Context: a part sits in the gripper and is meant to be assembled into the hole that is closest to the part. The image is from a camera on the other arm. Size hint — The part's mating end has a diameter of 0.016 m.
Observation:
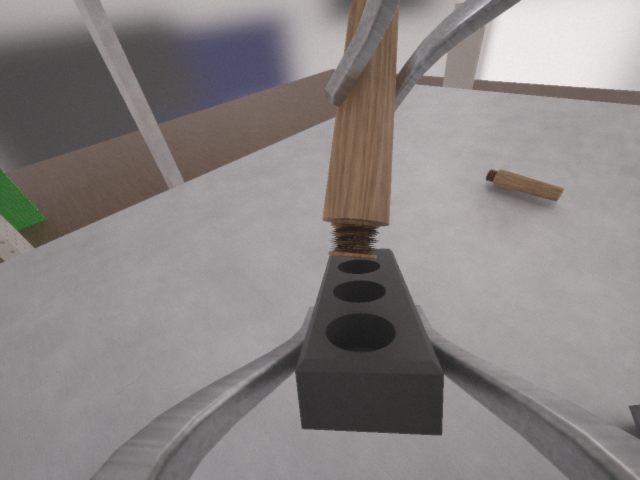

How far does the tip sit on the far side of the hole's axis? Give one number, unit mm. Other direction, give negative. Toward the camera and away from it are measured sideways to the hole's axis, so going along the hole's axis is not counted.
-1.5
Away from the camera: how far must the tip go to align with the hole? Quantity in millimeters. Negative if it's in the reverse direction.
1.5
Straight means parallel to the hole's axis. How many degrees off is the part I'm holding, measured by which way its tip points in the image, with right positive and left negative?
-8°
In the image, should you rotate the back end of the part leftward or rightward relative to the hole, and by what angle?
Leftward, 8°
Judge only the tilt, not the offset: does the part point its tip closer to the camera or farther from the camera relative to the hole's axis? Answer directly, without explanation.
Closer
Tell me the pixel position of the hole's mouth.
[359, 290]
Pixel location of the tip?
[352, 257]
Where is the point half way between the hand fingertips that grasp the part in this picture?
[356, 111]
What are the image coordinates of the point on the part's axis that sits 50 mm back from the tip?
[365, 102]
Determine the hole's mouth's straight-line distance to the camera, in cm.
9.7 cm
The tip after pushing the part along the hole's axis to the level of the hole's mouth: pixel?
[354, 292]
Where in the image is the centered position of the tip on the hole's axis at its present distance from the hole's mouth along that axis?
[357, 255]
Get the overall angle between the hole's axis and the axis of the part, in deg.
19 degrees
